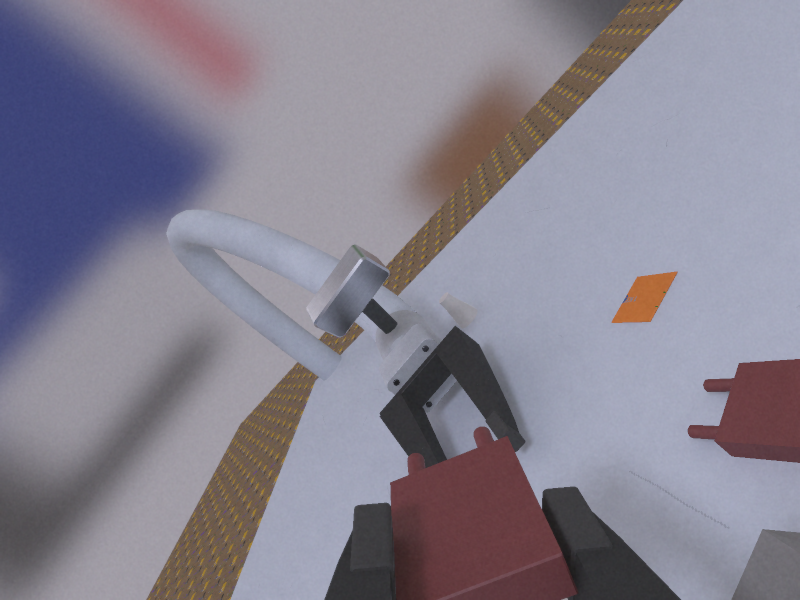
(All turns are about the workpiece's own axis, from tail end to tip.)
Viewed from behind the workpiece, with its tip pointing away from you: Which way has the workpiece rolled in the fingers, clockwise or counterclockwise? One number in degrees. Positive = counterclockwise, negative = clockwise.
19
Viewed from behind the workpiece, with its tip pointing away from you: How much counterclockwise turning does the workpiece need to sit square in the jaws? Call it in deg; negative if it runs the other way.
-19
